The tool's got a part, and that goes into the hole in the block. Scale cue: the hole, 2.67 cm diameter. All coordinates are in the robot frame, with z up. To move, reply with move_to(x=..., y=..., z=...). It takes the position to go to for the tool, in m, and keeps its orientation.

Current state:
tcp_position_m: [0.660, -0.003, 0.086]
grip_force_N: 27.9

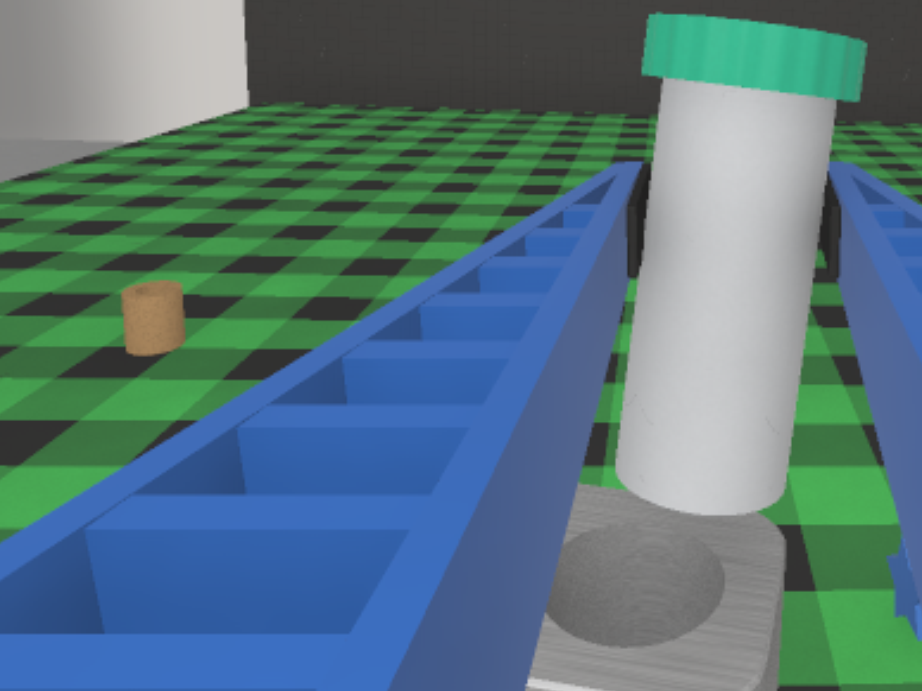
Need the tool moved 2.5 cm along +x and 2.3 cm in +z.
move_to(x=0.685, y=-0.003, z=0.109)

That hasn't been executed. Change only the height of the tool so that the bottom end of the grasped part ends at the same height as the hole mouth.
move_to(x=0.660, y=-0.003, z=0.074)
